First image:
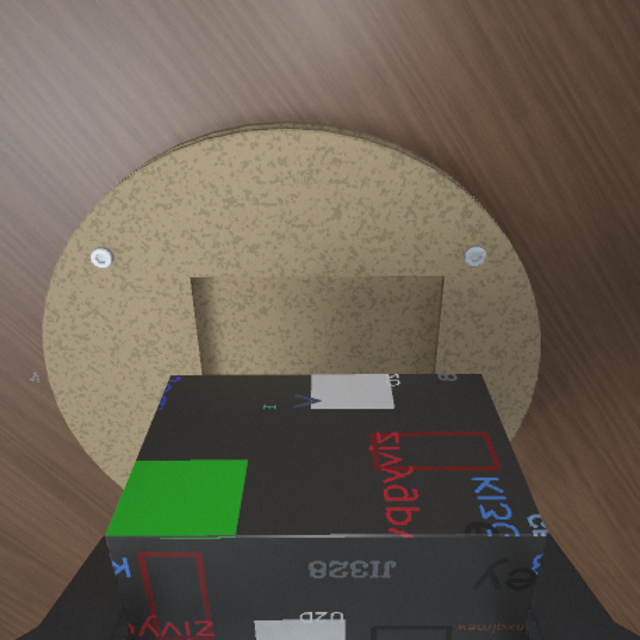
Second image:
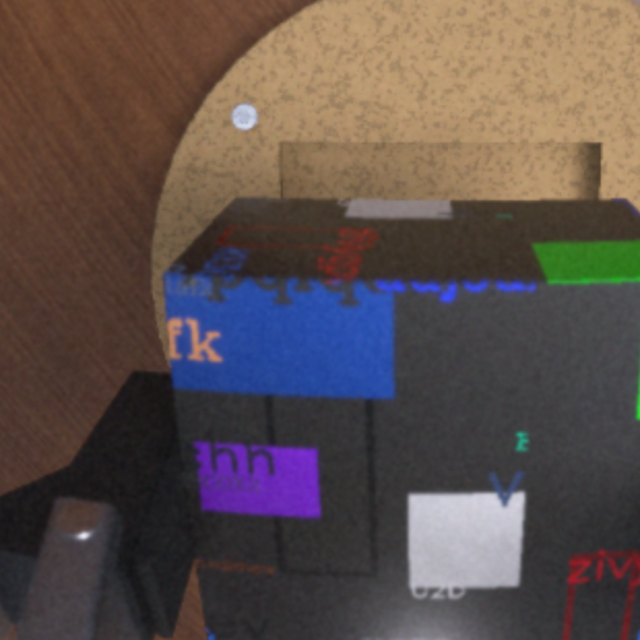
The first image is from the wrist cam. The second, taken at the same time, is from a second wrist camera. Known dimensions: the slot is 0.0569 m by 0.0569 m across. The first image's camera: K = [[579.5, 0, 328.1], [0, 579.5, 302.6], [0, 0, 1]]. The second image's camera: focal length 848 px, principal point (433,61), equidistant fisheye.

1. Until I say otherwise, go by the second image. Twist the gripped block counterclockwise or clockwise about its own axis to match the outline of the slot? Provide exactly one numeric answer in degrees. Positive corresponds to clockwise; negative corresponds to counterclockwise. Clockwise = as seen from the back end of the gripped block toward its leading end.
0.0
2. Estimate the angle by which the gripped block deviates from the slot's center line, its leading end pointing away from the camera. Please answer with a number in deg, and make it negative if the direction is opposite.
-0.1
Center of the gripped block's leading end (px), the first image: (326,487)
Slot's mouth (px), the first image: (318,381)
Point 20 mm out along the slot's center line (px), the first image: (317,435)
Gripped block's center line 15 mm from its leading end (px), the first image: (326,553)
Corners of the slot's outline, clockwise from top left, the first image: (189,277), (444,275), (425,467), (213,468)
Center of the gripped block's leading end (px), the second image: (430,379)
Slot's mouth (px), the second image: (439,296)
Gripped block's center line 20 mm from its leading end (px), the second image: (431,449)
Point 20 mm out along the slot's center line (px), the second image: (441,339)
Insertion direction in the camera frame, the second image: [-0.01, -0.07, 1.00]
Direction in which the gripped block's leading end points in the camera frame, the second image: [-0.01, -0.07, 1.00]
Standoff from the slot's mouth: 35.0 mm
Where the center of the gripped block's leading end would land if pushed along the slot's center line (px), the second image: (429,296)
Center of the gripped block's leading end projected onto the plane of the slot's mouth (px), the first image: (326,381)
